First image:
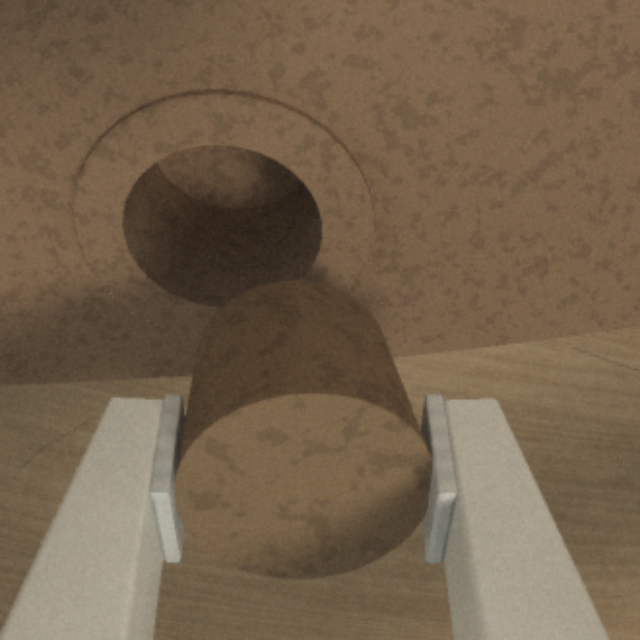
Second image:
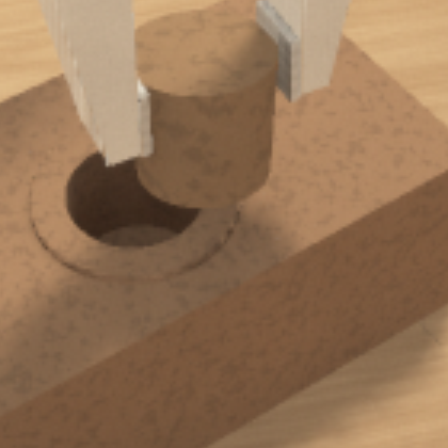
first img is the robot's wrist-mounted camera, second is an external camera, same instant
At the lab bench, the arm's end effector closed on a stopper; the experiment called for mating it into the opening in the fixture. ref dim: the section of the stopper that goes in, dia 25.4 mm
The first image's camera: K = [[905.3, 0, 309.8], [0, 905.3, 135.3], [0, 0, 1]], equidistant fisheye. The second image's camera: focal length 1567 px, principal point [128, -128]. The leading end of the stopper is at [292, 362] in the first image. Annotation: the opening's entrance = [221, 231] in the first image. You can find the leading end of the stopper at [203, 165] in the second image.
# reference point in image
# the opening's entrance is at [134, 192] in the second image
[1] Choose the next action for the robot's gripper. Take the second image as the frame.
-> Tilt the stopper's back end 10° toward the camera, pivoting on its leading end. Shift the stopper 12.7 mm left and 6.0 mm away from the camera. Then slide it straight in.
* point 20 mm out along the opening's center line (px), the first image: [208, 336]
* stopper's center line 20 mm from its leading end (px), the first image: [302, 468]
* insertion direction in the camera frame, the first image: [0.00, -0.50, 0.87]
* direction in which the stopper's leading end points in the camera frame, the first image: [-0.07, -0.36, 0.93]
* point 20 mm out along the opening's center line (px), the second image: [129, 116]
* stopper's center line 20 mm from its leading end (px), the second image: [200, 71]
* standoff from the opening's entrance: 13.2 mm
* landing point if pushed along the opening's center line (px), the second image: [204, 215]
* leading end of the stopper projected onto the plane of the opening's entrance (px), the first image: [293, 295]
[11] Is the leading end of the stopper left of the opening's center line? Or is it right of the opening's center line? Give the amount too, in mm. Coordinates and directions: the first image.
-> right, 10.0 mm
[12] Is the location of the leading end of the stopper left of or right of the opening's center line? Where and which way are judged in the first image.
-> right
